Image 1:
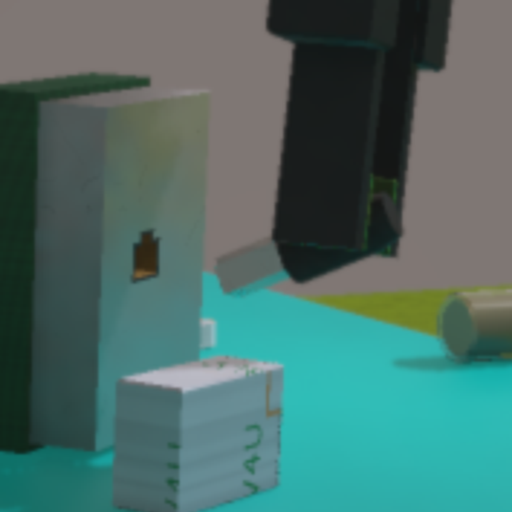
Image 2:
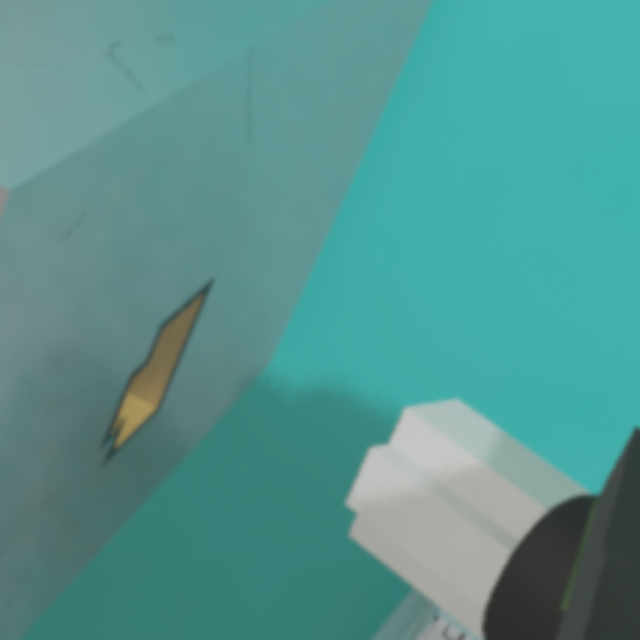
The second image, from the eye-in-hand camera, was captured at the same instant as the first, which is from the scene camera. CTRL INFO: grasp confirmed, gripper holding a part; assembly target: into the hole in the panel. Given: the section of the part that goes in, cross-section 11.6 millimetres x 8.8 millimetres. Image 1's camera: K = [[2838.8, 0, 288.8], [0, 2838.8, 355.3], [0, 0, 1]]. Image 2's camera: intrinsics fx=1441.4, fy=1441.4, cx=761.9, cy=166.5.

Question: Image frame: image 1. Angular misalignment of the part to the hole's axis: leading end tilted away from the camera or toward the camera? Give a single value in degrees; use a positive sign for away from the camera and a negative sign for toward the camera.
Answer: -4
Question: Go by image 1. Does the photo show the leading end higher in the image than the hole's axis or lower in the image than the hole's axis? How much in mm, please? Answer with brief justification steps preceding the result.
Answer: Leading end at [227, 282], hole at [146, 260]
Gap along the axis ≈ 19.8 mm
Pushed straight in, it lands at [145, 273]
Its miss has a component of 13.8 px down in the image
Scale that way ≈ 4.49 px/mm
Offset = 13.8 / 4.49 = 3.1 mm
Answer: 3.1 mm lower
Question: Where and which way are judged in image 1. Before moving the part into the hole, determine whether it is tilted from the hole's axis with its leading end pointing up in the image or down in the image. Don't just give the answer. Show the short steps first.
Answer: Leading end at [227, 282]
30 mm back along its center line: [349, 232]
If it were straight, that would be at [354, 295]
The difference has a component of 62.9 px up in the image
At about 4.61 px/mm, that's 62.9 / 4.61 = 13.6 mm
Its rear end leans asin(13.6 / 30) = 27° that way, so its leading end points down in the image
Answer: down
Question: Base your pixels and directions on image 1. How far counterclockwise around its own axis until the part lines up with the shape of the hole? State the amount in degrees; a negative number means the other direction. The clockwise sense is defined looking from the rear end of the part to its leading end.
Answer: 11
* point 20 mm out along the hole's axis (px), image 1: [228, 268]
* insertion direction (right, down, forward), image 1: [-0.93, -0.11, 0.36]
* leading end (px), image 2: [402, 464]
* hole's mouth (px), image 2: [159, 370]
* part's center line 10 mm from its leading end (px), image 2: [492, 531]
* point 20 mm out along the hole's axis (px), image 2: [391, 486]
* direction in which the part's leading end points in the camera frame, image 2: [-0.80, -0.45, 0.39]
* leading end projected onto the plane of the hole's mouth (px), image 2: [178, 352]
